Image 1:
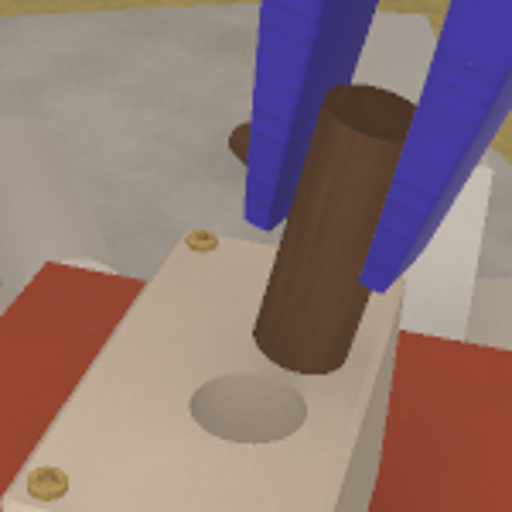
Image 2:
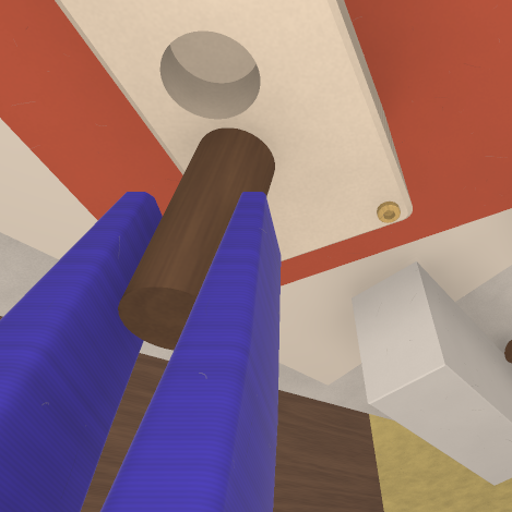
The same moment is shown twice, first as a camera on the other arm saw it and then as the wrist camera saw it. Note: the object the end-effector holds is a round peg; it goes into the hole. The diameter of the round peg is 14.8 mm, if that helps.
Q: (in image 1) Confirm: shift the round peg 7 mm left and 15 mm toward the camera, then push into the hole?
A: Not yet. Tilt the round peg's back end 10 deg left and 5 deg away from the camera, pivoting on its tip. Then make that move, and guide it straight in.
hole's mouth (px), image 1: (248, 407)
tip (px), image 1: (300, 341)
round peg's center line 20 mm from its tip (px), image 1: (336, 235)
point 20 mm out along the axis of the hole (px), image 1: (257, 285)
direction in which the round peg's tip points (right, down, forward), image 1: [-0.26, 0.79, 0.55]
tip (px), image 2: (236, 160)
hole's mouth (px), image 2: (211, 77)
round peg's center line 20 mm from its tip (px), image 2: (209, 228)
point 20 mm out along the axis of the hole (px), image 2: (204, 139)
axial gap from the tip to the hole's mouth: 2 mm
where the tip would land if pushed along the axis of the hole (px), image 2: (236, 155)
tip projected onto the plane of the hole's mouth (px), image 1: (299, 350)
